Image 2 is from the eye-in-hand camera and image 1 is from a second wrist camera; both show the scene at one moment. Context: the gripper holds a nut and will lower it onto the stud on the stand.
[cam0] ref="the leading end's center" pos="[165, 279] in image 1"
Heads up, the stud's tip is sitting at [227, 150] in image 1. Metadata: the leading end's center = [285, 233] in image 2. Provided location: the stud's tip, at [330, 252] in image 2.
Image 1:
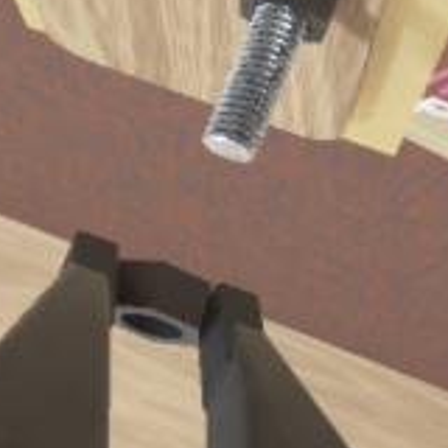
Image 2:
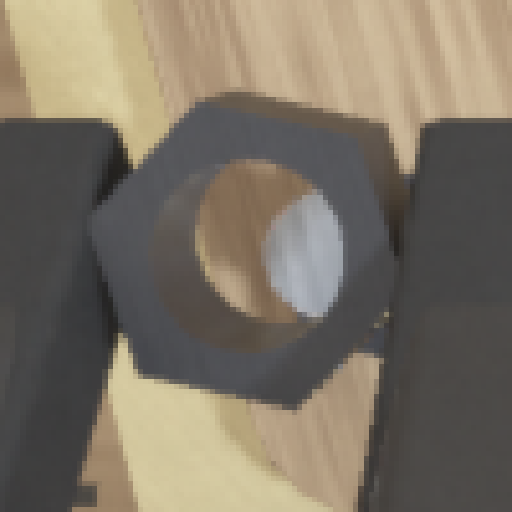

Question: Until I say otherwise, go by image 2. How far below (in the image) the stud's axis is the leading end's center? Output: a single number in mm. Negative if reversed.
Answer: 0

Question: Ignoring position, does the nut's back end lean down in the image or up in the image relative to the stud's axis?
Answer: down
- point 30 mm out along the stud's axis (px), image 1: [144, 351]
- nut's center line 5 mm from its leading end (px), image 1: [155, 313]
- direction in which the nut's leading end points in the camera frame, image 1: [0.27, -0.87, 0.41]
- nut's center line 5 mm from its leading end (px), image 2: [257, 250]
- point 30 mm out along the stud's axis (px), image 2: [218, 230]
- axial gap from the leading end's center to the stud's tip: 20 mm
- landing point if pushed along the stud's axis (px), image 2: [349, 248]
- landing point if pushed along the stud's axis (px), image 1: [220, 147]

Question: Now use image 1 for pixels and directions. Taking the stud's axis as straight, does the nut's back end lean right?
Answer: yes

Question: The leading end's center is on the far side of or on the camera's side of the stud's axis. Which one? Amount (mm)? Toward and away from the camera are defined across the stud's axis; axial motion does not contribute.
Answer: 0 mm
